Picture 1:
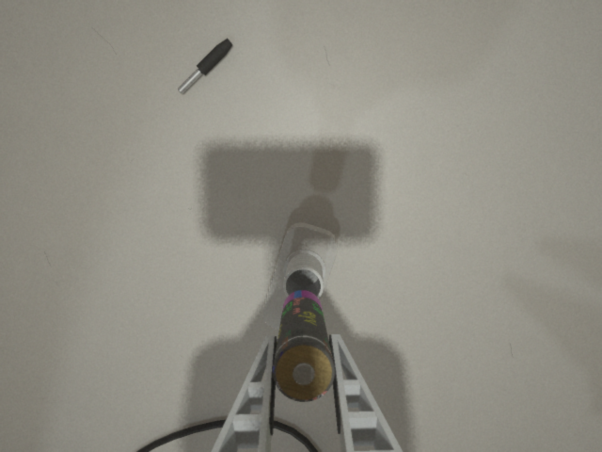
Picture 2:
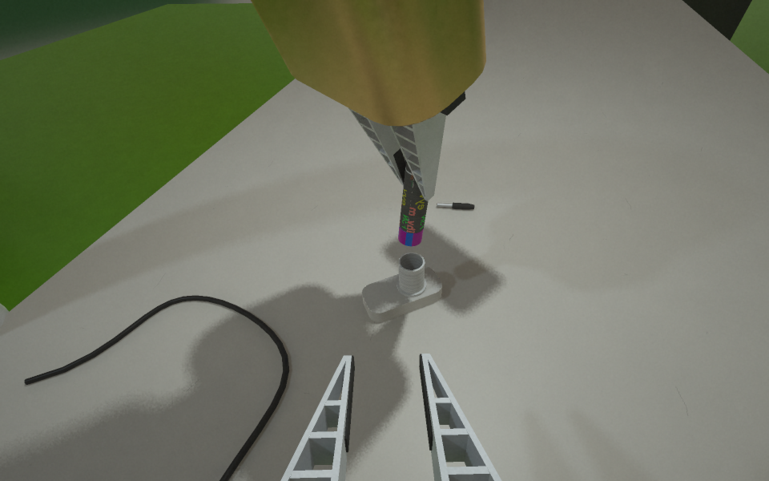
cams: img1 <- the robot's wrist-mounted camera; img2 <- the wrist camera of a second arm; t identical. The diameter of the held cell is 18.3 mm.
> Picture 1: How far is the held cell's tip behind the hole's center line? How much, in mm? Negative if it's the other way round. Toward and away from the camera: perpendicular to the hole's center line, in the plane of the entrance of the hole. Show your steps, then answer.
Picture 1: tip at (302, 309), hole at (303, 286)
Picture 2: tip at (409, 238), hole at (411, 261)
Let g be the gap along the axis, d the offset away from picture 1's camera, and s the offset to the right in picture 1
s ≈ 0.4 mm
In picture 1 it looks 10.6 mm out along the axis: 0.34 g + 0.94 d = 10.6
In picture 2 it looks 17.4 mm out along the axis: 0.69 g - 0.44 d - 0.58 s = 17.4
Solving: g = 26.6 mm, d = 1.7 mm
Final answer: +1.7
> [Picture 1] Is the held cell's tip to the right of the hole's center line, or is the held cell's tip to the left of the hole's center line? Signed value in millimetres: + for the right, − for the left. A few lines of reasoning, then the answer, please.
Tip at (302, 309), hole at (303, 286)
Gap along the axis ≈ 26.8 mm
Pushed straight in, it lands at (303, 289)
Its miss has a component of 0.8 px to the right
Scale that way ≈ 1.86 px/mm
Offset = 0.8 / 1.86 = 0.4 mm
Final answer: +0.4
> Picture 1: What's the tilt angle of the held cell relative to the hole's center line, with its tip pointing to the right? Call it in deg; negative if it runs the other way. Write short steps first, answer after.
Tip at (302, 309)
50 mm back along its center line: (303, 352)
If it were straight, that would be at (297, 368)
The difference has a component of 4.3 px to the right
At about 2.99 px/mm, that's 4.3 / 2.99 = 1.4 mm
Its rear end leans asin(1.4 / 50) = 2° that way, so its tip points to the left
Final answer: -2
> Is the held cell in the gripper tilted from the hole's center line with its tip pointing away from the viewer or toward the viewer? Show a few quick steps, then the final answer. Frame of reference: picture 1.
If it were straight, the held cell would be seen about 23° from end-on
It's seen about 16° from end-on
Its rear end leans 23 - 16 = 7° toward the viewer, so its tip points away from the viewer
Final answer: Away
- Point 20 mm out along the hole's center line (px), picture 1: (302, 300)
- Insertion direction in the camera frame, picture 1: [0.04, -0.18, 0.98]
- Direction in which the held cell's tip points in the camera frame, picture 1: [0.00, -0.07, 1.00]
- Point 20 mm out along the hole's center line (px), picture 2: (411, 243)
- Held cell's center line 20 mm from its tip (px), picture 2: (412, 218)
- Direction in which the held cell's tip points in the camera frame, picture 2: [-0.05, 0.74, 0.67]
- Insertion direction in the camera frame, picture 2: [0.06, 0.71, 0.70]
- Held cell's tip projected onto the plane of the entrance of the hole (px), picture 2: (410, 262)
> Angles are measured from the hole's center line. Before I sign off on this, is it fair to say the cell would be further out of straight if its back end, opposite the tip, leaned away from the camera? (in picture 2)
Yes
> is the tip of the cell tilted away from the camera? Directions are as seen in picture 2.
no
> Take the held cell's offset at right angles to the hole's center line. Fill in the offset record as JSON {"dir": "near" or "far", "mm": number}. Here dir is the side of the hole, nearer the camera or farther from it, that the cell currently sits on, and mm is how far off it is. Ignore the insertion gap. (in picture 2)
{"dir": "near", "mm": 1.4}
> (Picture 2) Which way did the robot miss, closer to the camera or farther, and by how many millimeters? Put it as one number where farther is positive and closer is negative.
-1.4 mm
